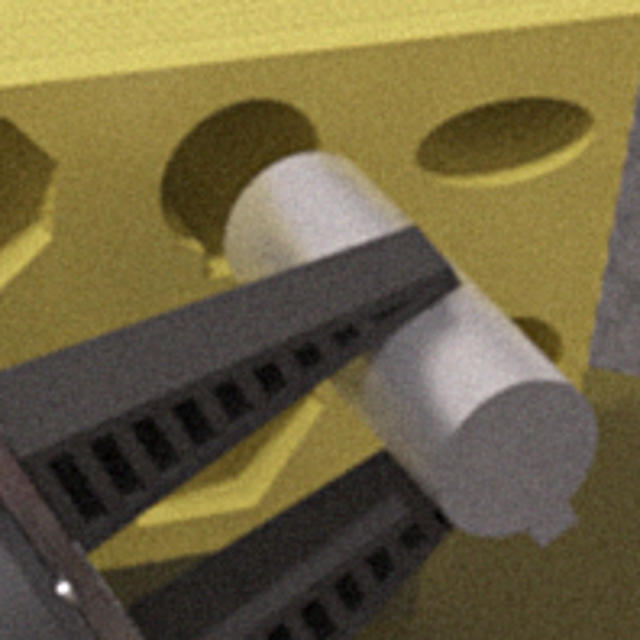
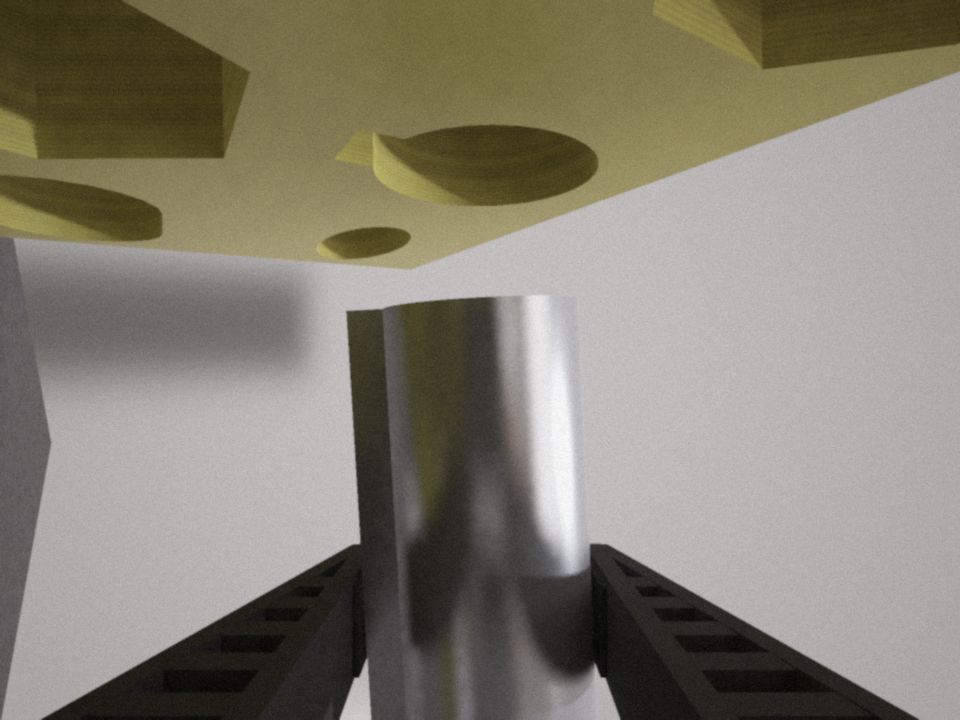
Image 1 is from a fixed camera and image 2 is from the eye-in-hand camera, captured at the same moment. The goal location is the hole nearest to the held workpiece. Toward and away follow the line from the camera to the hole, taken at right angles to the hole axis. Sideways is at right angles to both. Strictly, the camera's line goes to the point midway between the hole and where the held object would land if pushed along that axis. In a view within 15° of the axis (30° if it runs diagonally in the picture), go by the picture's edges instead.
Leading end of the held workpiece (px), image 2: (479, 305)
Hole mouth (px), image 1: (241, 176)
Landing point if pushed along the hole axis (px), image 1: (255, 173)
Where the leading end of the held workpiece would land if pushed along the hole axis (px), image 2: (478, 179)
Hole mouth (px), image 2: (486, 174)
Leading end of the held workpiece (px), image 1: (300, 226)
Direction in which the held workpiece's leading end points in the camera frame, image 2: [-0.05, -1.00, -0.03]
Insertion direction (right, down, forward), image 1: [-0.45, -0.49, 0.75]
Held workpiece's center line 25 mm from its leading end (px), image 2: (488, 475)
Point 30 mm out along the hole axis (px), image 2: (489, 387)

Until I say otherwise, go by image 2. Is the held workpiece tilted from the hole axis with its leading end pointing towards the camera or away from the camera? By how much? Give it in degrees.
1° towards
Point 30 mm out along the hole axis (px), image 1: (316, 264)

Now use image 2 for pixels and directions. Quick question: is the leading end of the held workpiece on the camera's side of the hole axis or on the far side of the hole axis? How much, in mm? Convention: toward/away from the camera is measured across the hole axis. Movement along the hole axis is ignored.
2.3 mm to the far side

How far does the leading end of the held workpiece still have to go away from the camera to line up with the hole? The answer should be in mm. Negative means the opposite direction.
-2.3

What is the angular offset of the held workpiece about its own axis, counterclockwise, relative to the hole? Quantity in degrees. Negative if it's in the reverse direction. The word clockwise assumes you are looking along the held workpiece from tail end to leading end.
32

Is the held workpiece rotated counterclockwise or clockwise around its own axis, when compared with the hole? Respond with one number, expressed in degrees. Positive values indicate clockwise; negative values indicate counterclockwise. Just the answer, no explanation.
-32
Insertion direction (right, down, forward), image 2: [-0.02, -1.00, -0.01]
